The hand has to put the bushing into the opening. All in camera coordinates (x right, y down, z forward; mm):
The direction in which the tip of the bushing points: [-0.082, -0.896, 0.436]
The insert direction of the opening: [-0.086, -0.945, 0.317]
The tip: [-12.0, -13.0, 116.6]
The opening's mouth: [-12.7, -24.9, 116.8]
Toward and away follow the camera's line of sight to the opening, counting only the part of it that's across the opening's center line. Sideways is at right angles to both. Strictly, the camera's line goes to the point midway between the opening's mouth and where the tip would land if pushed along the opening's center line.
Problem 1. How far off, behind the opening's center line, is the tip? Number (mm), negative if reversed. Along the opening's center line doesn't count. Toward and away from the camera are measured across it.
4
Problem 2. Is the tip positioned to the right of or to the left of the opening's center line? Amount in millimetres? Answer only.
0 mm
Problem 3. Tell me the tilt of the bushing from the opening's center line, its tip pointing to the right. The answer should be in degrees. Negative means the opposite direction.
1
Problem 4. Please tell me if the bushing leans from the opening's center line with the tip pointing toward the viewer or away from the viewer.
away
